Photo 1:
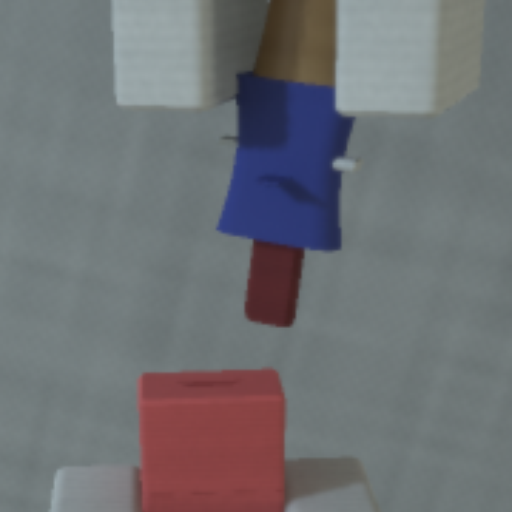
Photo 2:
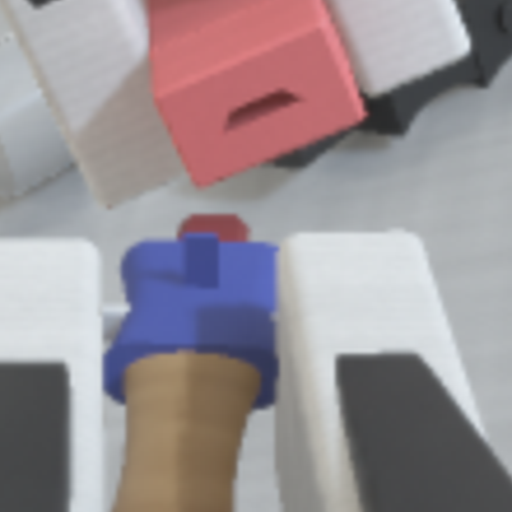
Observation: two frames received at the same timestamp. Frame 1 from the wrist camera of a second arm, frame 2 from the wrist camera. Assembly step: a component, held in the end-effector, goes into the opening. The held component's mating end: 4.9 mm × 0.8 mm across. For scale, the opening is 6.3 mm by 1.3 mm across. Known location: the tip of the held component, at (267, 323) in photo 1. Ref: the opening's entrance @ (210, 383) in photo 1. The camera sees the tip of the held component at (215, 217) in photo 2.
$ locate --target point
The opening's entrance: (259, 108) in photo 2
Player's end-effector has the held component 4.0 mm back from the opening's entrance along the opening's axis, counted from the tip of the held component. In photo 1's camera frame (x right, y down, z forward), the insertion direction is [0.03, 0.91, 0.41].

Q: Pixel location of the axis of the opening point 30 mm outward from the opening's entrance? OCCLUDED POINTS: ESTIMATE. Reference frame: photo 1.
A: (203, 32)
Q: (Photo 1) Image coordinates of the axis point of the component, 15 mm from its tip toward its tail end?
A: (289, 157)
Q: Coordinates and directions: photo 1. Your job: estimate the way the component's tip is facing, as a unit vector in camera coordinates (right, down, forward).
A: [-0.10, 0.91, 0.40]
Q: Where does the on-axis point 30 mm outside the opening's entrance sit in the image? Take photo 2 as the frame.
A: (294, 289)
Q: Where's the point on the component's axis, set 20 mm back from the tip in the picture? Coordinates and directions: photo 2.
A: (194, 364)
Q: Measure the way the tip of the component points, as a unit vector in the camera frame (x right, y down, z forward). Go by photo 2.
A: [0.12, -0.51, 0.85]
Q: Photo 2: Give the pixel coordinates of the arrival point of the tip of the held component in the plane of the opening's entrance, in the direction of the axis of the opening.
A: (212, 195)
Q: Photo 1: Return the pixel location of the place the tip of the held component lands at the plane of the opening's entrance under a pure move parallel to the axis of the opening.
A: (267, 365)
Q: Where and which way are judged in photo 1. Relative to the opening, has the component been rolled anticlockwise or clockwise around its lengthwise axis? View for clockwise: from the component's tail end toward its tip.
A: clockwise
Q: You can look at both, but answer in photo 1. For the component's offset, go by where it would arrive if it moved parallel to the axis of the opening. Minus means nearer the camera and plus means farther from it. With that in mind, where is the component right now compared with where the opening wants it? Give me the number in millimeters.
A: +4.9 mm
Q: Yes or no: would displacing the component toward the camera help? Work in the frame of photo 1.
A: Yes
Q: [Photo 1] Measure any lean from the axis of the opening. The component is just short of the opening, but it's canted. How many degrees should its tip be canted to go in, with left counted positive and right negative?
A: -7°
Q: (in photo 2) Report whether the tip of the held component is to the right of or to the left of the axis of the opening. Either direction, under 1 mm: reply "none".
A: left
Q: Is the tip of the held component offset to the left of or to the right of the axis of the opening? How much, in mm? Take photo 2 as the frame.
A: 4.2 mm left
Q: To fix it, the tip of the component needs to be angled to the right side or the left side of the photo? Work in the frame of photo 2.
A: It needs to be angled to the left side.
